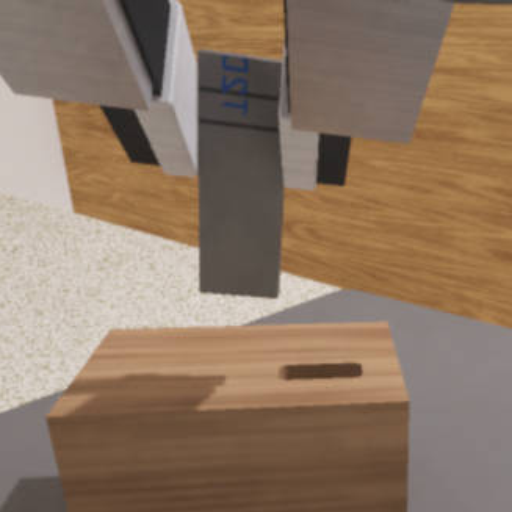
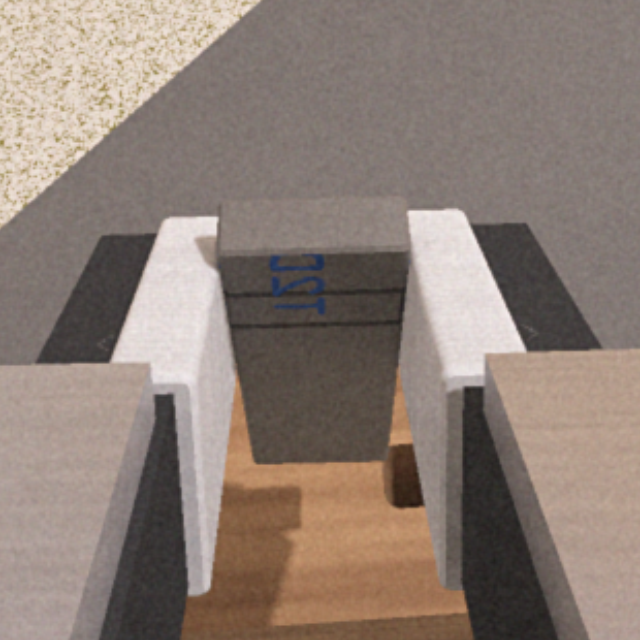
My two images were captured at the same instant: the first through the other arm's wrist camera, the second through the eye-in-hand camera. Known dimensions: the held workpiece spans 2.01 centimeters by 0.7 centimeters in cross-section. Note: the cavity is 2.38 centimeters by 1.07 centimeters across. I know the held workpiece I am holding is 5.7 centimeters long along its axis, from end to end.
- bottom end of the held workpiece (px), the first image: (240, 292)
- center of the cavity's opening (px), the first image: (320, 371)
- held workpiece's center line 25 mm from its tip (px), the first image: (242, 197)
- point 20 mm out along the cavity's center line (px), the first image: (318, 305)
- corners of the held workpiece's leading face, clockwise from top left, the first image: (204, 285), (278, 292), (276, 299), (200, 293)
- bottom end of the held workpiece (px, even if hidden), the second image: (319, 440)
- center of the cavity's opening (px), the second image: (452, 471)
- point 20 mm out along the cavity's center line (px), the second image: (451, 424)
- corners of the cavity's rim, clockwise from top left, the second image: (379, 445), (516, 434), (529, 498), (386, 509)
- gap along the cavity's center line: 24.8 mm
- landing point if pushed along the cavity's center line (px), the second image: (336, 497)
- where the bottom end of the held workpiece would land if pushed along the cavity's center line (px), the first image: (248, 377)

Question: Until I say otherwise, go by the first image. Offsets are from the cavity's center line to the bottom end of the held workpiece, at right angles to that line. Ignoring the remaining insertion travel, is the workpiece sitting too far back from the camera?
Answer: No.

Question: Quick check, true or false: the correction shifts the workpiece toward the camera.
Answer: False

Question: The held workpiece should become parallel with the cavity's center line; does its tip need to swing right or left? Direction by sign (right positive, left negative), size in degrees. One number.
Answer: 6

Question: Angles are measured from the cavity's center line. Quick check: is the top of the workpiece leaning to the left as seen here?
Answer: No.
